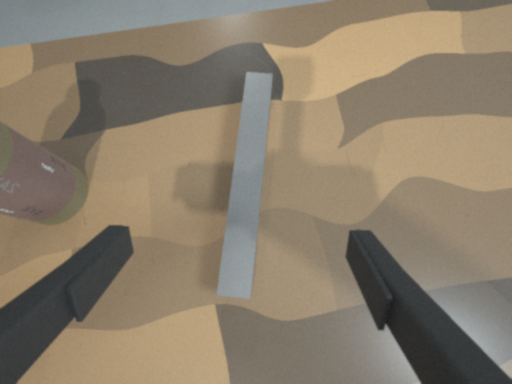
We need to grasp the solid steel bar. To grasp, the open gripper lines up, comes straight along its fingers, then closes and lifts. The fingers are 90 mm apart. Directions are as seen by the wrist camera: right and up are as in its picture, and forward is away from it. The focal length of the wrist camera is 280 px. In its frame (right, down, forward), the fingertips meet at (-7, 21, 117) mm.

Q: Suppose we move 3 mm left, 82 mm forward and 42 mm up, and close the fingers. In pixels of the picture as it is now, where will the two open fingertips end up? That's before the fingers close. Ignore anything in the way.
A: (179, 161) and (305, 162)

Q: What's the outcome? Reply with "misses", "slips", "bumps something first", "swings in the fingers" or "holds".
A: holds

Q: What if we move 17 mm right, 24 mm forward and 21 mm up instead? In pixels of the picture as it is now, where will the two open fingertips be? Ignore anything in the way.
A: (185, 189) and (365, 192)

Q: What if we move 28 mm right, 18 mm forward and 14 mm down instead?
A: (206, 262) and (393, 266)

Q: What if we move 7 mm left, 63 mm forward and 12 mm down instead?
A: (164, 240) and (304, 243)

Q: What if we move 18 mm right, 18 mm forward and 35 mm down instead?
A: (185, 305) and (372, 309)
